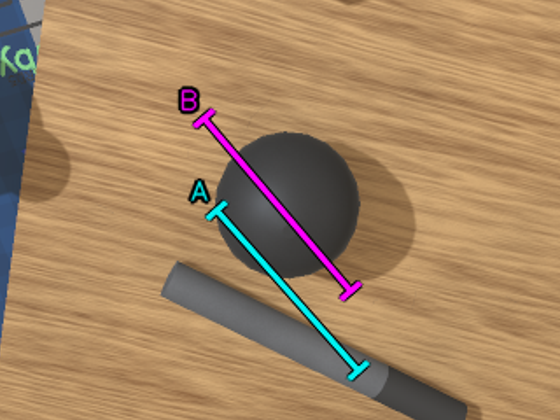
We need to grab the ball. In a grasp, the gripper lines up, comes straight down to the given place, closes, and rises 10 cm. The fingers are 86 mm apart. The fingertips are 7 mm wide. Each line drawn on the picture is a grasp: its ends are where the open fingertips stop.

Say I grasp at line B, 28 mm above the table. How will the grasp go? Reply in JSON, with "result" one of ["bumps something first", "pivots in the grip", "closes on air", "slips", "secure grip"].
{"result": "secure grip"}
